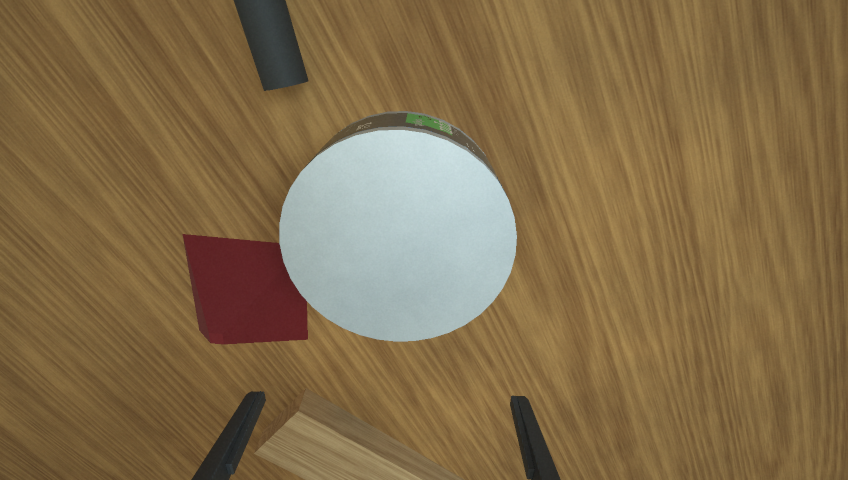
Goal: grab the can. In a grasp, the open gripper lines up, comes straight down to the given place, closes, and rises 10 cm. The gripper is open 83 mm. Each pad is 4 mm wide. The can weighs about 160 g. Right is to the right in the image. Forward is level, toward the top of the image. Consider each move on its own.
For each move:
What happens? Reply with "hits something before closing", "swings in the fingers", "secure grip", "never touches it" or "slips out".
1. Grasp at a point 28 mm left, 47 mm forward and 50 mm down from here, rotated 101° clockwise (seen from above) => slips out
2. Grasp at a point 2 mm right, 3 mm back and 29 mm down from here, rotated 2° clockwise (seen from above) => never touches it
